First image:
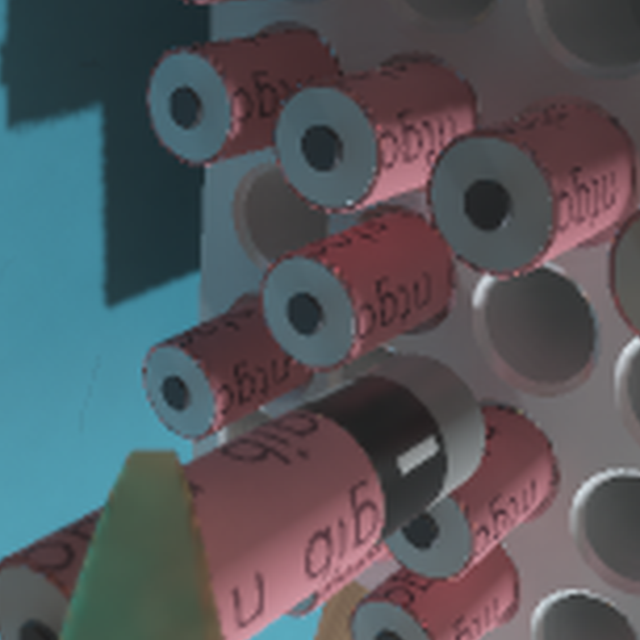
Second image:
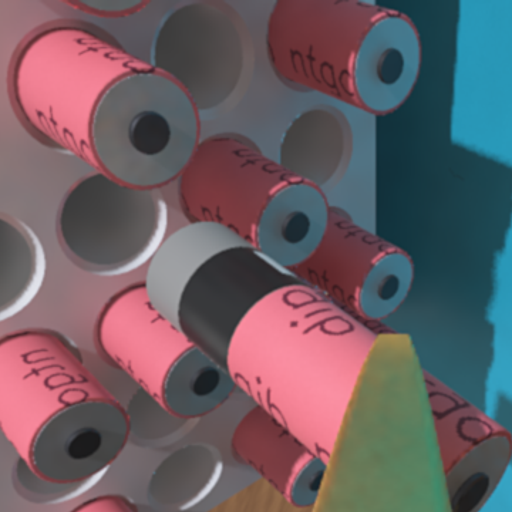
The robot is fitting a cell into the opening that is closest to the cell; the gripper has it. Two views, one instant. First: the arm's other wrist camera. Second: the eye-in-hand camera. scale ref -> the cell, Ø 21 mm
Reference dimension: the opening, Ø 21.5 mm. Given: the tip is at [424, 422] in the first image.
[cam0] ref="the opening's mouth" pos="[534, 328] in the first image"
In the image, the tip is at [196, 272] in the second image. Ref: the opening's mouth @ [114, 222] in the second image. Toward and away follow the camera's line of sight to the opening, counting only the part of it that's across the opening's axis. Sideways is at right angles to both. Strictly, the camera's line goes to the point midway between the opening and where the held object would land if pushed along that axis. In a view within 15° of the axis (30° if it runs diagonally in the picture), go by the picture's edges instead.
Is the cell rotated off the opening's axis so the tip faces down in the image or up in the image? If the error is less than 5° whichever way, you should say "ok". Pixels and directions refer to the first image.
ok
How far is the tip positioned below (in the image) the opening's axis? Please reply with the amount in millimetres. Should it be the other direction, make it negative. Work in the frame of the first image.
+2.3
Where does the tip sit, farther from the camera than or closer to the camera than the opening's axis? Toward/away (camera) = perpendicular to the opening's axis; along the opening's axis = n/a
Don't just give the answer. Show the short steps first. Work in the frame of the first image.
The first image: tip at [424, 422], opening at [534, 328]
The second image: tip at [196, 272], opening at [114, 222]
Let g be the gap along the axis, d the offset away from the first image's camera, and s the offset downward in the first image
s ≈ 2.3 mm
In the first image it looks 21.2 mm out along the axis: 0.53 g + 0.85 d - 0.01 s = 21.2
In the second image it looks 16.4 mm out along the axis: 0.54 g - 0.28 d - 0.79 s = 16.4
Solving: g = 35.3 mm, d = 3.0 mm
=> Farther
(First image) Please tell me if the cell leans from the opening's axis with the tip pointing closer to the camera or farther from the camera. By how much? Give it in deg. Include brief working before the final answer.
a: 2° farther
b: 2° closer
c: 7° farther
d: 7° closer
If it were straight, the cell would be seen about 40° from end-on
It's seen about 38° from end-on
Its rear end leans 40 - 38 = 2° closer to the camera, so its tip points farther from the camera
=> a
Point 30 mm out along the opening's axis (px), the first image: [446, 387]
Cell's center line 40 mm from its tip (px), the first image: [245, 532]
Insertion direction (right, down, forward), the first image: [0.70, -0.43, 0.56]
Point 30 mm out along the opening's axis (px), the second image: [186, 277]
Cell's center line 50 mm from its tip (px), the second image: [372, 415]
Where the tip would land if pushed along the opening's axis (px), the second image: [109, 207]
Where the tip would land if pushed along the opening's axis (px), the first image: [530, 347]
